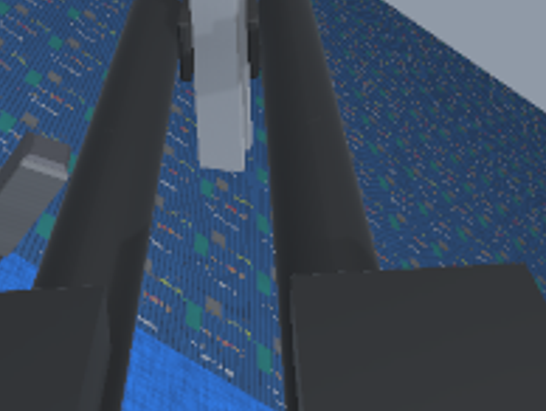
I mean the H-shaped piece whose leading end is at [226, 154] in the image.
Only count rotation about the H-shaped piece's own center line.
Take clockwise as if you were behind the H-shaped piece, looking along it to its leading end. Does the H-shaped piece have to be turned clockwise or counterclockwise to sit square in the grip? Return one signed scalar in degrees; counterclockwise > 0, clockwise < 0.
14
